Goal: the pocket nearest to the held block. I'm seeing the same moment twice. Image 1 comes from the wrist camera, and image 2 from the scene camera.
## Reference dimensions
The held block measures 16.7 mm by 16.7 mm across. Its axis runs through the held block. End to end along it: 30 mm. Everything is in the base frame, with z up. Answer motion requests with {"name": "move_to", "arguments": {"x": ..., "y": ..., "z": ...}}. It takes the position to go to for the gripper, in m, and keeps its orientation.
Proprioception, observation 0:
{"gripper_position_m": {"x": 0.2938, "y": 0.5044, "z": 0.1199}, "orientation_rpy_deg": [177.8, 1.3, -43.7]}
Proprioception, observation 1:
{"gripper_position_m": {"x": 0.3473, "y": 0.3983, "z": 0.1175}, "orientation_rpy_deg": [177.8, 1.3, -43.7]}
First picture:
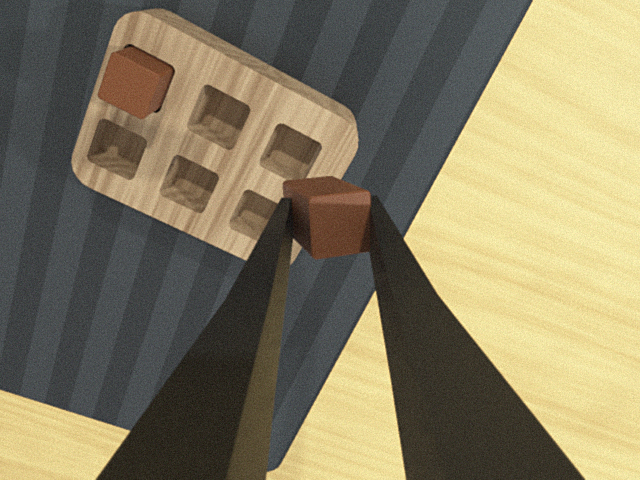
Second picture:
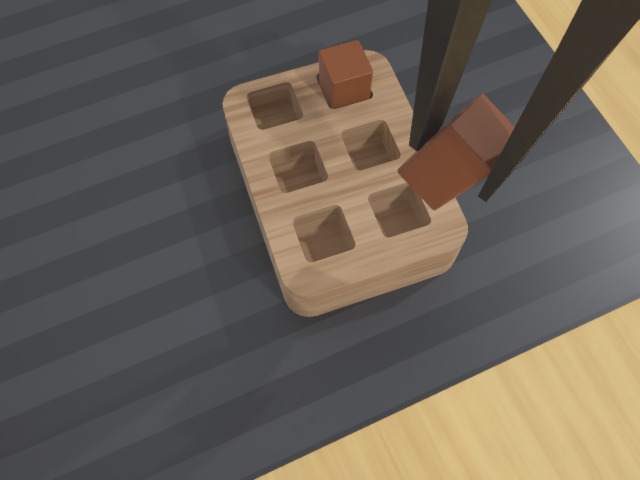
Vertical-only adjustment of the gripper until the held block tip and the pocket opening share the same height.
{"name": "move_to", "arguments": {"x": 0.3473, "y": 0.3983, "z": 0.0773}}
